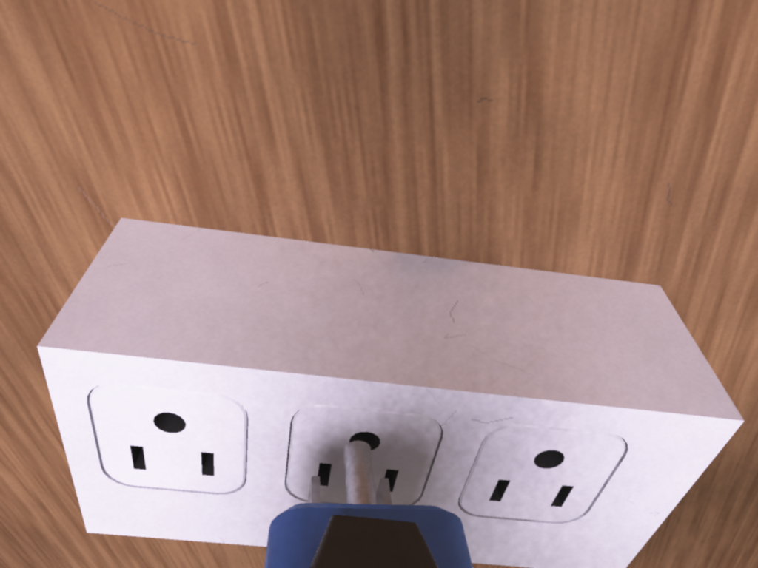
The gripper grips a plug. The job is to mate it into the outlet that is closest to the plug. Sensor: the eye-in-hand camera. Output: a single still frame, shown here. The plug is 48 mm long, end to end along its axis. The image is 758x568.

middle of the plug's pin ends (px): (351, 468)
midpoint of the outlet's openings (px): (360, 461)
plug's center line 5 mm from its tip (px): (353, 492)
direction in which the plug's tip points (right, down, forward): [-0.09, -0.59, 0.80]
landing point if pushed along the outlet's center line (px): (352, 456)
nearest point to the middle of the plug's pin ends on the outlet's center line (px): (360, 473)
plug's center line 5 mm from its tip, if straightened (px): (350, 493)

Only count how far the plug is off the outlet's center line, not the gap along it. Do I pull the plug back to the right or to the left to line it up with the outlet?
right

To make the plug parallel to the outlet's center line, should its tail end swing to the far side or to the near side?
far side

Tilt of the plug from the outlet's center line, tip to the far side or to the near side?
far side

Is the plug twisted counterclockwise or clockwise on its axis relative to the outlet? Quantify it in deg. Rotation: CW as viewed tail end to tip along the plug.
clockwise, 1°

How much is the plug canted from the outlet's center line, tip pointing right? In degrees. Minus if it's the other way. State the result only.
-5

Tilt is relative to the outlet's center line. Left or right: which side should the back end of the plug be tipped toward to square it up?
Left

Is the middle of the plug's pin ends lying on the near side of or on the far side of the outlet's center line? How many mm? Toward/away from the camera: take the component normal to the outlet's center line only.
near side, 1.4 mm
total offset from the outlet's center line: 2.1 mm
